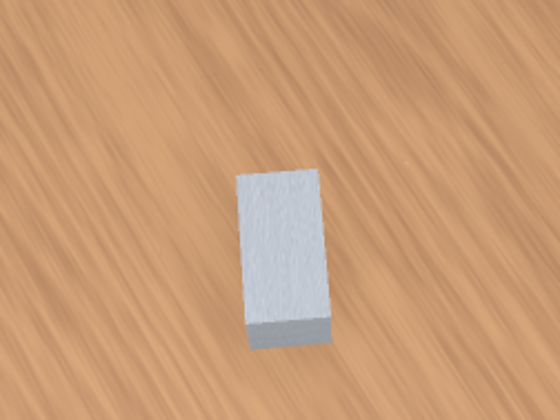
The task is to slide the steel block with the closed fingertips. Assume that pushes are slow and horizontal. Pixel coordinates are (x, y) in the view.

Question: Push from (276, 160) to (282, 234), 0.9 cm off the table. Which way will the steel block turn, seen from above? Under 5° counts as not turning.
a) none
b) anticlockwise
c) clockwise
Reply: a
